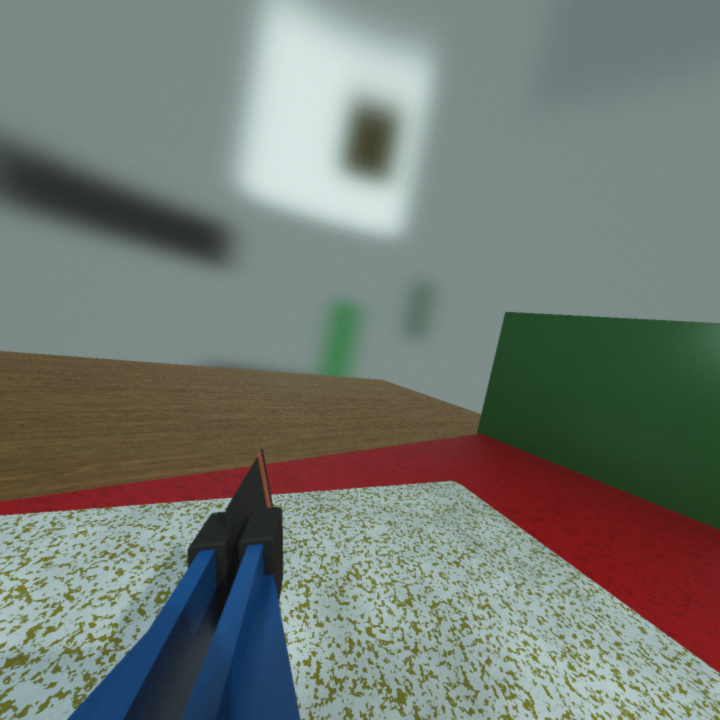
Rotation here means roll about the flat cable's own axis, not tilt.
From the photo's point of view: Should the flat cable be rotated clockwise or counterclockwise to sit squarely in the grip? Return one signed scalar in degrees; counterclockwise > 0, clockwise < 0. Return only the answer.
-9

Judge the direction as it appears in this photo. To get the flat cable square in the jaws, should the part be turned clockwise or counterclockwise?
Clockwise
